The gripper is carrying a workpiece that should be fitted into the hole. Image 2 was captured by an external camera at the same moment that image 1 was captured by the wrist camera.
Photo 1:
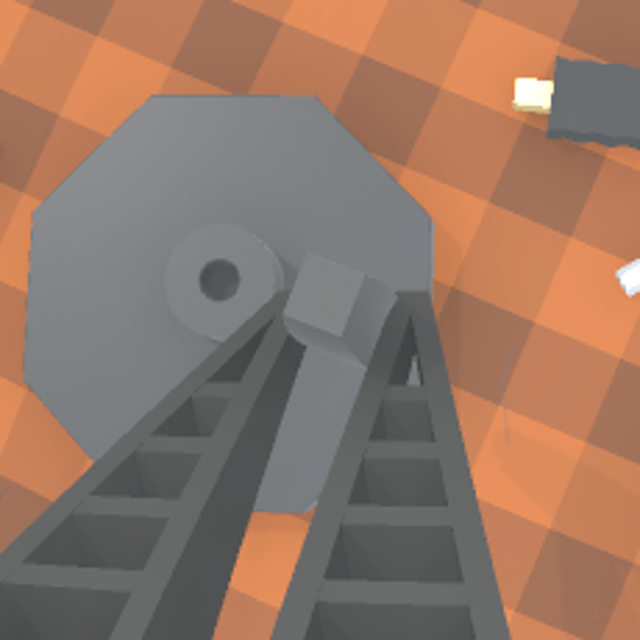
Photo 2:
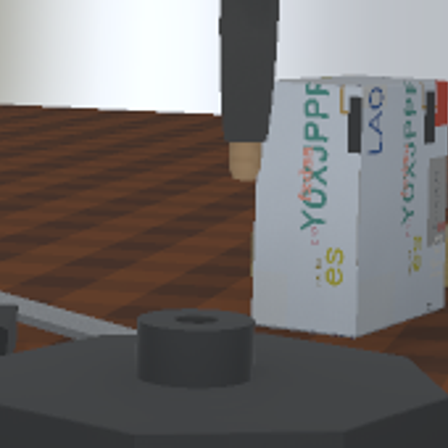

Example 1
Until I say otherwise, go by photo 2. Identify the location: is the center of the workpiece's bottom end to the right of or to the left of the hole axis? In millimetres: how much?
8 mm right
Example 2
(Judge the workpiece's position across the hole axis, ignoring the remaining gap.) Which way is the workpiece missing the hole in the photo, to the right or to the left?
It's missing it to the right.
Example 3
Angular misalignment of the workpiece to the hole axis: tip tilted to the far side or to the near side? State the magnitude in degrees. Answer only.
2° to the near side
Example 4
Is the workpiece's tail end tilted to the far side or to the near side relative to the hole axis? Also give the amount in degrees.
2° to the far side
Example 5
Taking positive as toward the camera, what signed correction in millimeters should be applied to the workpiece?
+31 mm
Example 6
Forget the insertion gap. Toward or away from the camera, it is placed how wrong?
Too far away from the camera
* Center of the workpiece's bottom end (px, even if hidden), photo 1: [372, 343]
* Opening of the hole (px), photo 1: [219, 280]
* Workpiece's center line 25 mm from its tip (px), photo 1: [359, 330]
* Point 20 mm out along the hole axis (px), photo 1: [191, 265]
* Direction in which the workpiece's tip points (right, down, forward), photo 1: [-0.12, 0.12, 0.98]
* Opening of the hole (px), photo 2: [196, 319]
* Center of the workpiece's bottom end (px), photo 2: [244, 179]
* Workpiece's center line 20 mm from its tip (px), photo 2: [247, 71]
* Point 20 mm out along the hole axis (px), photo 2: [200, 199]
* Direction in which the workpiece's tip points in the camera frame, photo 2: [-0.02, 0.99, -0.13]
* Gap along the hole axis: 20 mm
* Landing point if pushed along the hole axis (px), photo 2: [240, 289]
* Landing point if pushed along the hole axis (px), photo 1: [385, 351]
